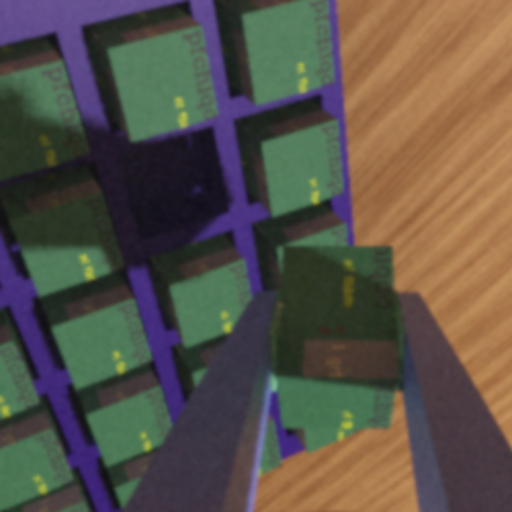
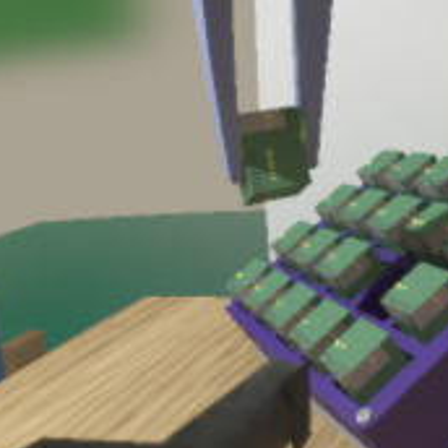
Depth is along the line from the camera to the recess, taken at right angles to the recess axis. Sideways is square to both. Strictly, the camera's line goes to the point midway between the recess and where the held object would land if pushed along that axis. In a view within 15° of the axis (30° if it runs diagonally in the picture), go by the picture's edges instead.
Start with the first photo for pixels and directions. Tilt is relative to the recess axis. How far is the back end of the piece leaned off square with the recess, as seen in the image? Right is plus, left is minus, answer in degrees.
-35°

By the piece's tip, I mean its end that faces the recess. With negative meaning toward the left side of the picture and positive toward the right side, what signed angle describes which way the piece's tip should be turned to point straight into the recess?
-35°

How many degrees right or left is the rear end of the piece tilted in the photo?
35° left.

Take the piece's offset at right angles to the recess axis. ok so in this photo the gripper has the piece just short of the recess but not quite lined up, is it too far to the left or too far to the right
too far to the right

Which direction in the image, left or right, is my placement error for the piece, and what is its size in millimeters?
Right, 16 mm

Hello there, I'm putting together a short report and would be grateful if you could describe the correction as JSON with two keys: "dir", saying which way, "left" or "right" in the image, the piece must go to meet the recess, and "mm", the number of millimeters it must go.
{"dir": "left", "mm": 16}

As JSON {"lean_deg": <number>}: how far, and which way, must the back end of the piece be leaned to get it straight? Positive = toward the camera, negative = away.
{"lean_deg": 5}

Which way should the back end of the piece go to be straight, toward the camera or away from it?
Toward the camera, by 5°.
